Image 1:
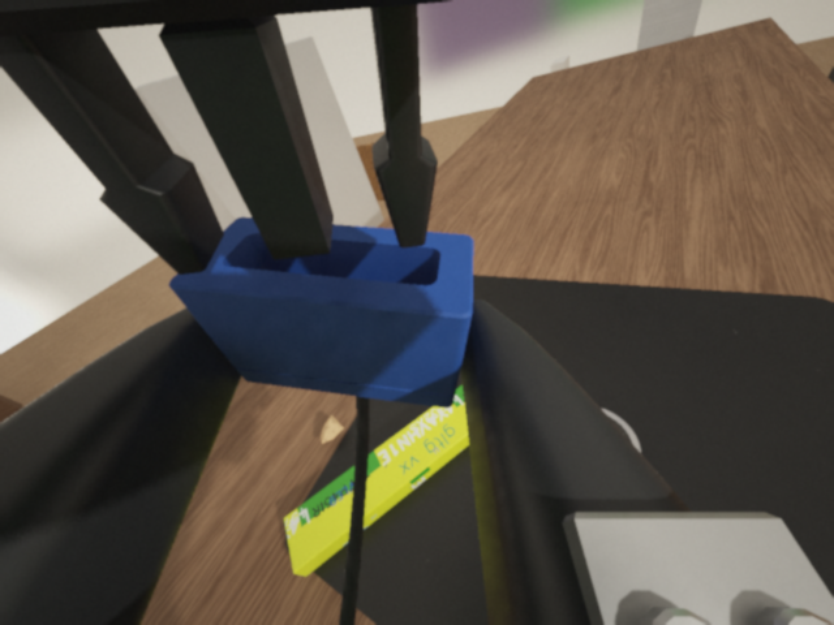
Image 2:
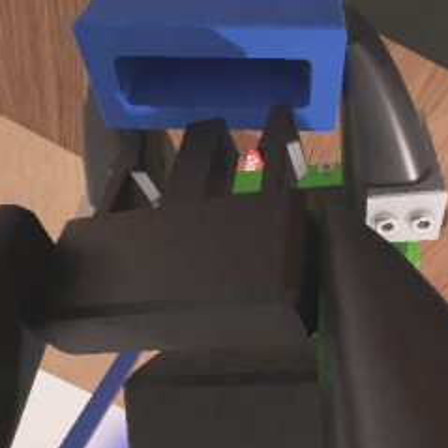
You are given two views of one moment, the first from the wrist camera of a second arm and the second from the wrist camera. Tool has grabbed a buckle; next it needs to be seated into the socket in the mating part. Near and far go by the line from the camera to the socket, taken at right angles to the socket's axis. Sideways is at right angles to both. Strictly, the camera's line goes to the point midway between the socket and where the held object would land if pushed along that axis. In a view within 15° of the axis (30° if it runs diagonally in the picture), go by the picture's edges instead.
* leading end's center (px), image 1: [307, 239]
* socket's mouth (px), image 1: [333, 256]
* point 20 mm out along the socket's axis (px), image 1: [293, 91]
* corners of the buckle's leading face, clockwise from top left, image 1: [200, 234], [417, 210], [426, 245], [175, 275]
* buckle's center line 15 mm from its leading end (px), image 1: [247, 83]
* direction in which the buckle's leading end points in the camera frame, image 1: [0.05, 0.66, 0.75]
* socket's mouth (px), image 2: [215, 83]
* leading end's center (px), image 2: [214, 137]
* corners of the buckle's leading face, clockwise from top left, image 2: [128, 133], [290, 101], [301, 142], [151, 168]
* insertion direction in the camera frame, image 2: [0.02, -0.76, 0.65]
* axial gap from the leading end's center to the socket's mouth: 6.7 mm
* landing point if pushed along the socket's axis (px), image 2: [219, 114]
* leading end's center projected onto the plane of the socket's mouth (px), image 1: [320, 282]

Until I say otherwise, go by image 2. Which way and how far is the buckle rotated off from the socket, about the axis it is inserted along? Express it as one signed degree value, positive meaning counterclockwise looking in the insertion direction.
+15.3°

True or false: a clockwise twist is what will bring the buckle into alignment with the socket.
True

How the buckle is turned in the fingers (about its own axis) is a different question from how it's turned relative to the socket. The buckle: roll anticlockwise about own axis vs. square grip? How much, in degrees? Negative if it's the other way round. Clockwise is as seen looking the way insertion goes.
15.4

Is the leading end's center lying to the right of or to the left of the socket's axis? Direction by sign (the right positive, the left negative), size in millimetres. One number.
1.8

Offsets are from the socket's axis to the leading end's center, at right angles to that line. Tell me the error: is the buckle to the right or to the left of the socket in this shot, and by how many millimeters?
To the right, 1.8 millimeters

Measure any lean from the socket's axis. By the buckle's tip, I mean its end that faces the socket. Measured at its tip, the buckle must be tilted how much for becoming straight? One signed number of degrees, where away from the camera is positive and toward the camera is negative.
+2.7°

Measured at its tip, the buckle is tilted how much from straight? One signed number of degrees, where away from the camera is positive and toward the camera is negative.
-2.7°

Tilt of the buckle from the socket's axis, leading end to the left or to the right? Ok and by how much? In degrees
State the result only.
right, 2.2°

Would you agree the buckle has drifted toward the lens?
No

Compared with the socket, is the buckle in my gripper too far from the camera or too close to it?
It's too far from the camera.
